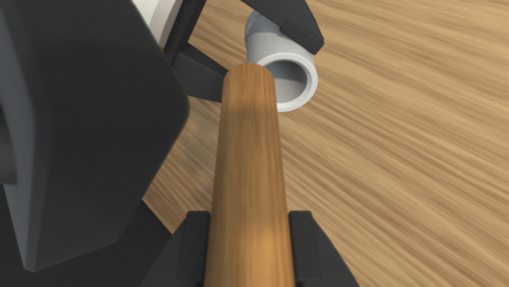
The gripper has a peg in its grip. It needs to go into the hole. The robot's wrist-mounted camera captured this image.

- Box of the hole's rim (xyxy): [256, 62, 307, 105]
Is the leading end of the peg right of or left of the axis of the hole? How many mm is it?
16.0 mm left
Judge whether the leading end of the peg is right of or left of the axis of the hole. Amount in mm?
16.0 mm left
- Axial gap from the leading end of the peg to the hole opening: 0.4 mm
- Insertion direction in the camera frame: [-0.01, -0.73, 0.68]
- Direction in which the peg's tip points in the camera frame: [-0.01, -0.75, 0.66]
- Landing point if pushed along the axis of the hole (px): [249, 84]
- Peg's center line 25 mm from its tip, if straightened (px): [248, 120]
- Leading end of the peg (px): [249, 85]
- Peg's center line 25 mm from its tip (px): [249, 121]
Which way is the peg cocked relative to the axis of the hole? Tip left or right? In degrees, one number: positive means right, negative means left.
0
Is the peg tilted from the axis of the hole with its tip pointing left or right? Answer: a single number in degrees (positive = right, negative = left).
0
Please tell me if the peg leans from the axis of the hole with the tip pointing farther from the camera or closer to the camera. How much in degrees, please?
1° closer
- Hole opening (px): [282, 85]
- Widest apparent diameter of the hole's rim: 52 px
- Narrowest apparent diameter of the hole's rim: 42 px
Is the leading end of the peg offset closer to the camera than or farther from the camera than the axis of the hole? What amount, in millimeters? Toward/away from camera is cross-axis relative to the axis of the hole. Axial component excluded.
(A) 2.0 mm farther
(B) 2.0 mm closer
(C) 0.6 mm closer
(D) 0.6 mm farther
B
